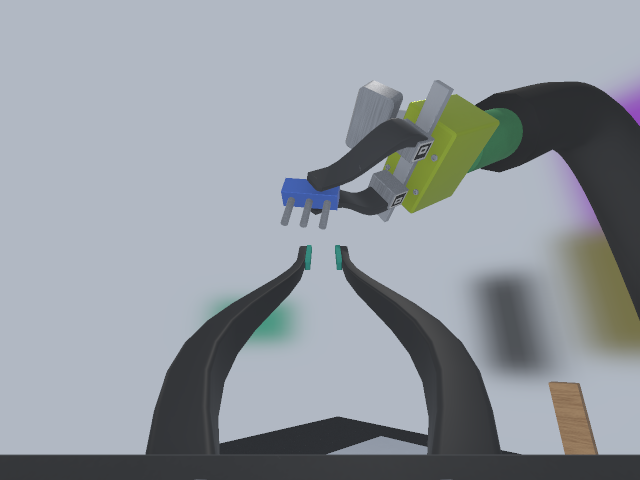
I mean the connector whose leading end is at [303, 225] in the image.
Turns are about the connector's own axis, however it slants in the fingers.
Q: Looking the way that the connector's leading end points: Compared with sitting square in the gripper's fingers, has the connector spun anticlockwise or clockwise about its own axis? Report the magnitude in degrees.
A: Clockwise, 12°
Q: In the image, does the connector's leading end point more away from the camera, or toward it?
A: Toward
